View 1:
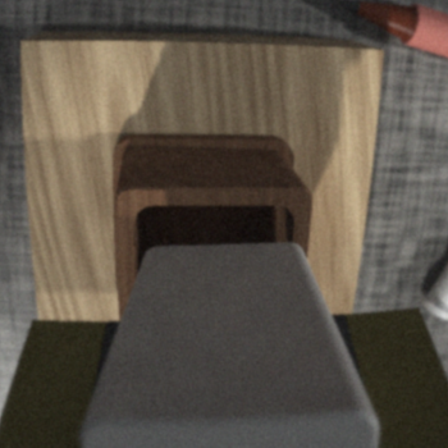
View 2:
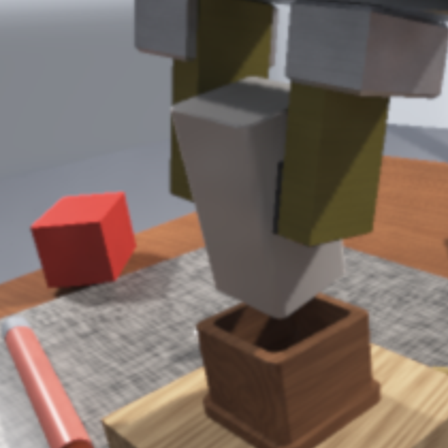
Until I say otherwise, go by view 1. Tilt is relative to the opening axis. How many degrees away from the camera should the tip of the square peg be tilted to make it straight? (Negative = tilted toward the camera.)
-8.7°
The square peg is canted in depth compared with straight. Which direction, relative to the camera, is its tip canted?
Away from the camera
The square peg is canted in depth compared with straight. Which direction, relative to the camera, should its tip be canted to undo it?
Toward the camera
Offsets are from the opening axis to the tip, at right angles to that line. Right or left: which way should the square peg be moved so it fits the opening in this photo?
left
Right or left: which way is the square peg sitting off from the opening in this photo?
right
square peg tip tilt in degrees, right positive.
4.3
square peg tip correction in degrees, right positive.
-4.3
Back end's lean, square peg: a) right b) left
b
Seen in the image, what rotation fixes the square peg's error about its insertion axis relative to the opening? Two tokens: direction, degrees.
clockwise 3.5
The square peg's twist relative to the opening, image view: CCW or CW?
CCW
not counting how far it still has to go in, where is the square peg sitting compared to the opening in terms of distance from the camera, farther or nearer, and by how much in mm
farther, 2 mm
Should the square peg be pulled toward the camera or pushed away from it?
pulled
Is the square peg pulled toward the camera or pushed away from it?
pushed
